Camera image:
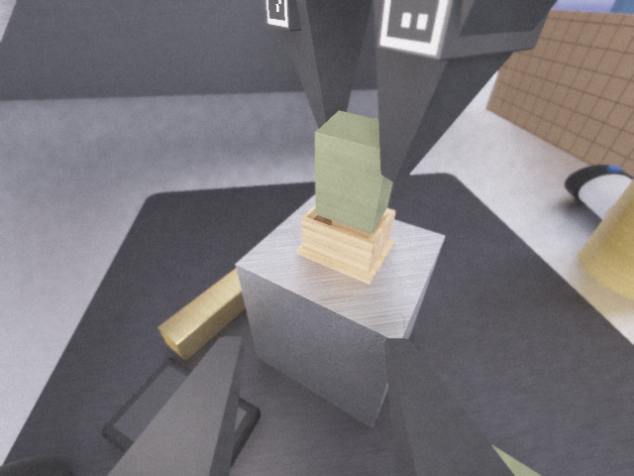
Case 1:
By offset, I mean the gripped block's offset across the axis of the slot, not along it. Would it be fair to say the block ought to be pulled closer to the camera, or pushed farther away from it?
pushed
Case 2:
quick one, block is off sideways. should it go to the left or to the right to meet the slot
to the left
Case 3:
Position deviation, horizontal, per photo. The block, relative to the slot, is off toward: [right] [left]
Right
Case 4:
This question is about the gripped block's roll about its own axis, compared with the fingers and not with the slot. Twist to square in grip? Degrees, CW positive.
+31°
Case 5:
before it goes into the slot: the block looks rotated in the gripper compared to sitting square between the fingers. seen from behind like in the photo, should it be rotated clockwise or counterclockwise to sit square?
clockwise
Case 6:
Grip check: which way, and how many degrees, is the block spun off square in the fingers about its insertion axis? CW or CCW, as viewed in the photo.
CCW 31°
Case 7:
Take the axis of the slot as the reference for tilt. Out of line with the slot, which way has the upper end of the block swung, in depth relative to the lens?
Toward the lens
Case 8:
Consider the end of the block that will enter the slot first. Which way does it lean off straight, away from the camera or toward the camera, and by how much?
Away from the camera, 8°
